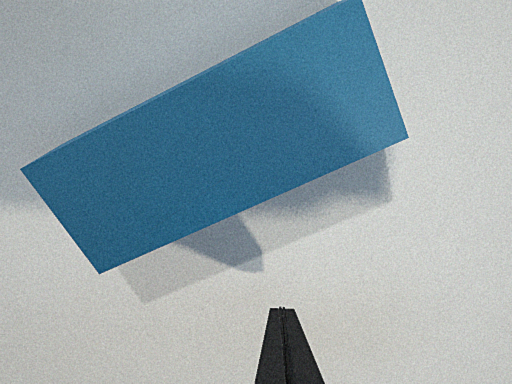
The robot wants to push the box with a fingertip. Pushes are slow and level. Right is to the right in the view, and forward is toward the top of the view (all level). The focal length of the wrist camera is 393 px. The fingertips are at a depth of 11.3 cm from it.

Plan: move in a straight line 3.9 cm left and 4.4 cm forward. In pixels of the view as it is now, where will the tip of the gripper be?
[128, 170]

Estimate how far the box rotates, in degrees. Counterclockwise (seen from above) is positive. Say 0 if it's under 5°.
-28

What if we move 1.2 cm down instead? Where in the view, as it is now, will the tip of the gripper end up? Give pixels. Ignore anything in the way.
[278, 290]
